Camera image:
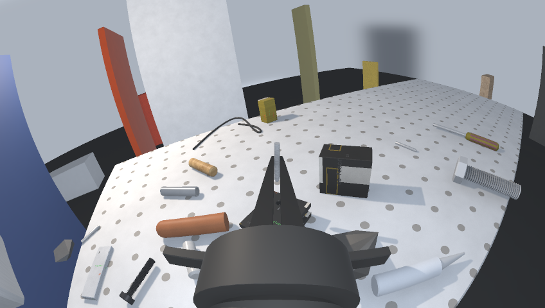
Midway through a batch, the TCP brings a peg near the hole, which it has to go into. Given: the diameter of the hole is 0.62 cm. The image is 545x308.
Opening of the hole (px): (279, 202)

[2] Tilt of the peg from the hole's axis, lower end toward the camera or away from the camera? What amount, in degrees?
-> 1° away
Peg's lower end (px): (277, 181)
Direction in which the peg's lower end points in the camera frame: [0.01, 0.87, 0.50]
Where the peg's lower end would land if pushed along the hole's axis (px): (280, 201)

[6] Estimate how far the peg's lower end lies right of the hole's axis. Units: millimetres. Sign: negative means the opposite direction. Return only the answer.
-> 1.7
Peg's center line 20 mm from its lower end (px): (277, 163)
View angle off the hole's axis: 48°

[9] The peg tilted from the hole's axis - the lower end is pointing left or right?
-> Left

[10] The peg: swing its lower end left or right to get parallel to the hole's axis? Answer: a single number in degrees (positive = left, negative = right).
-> -8
